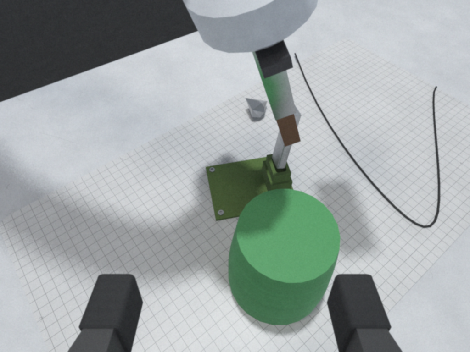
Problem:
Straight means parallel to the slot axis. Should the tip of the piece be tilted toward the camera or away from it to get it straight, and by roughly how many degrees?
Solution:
Away from the camera, 12°
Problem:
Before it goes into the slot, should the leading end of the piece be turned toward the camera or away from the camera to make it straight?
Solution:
away
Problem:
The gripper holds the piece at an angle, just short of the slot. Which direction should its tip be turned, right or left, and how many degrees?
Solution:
Right, 5 degrees
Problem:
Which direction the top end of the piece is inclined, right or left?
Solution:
It is inclined to the right.
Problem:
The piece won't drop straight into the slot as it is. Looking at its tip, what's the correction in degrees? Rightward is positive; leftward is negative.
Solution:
+5°
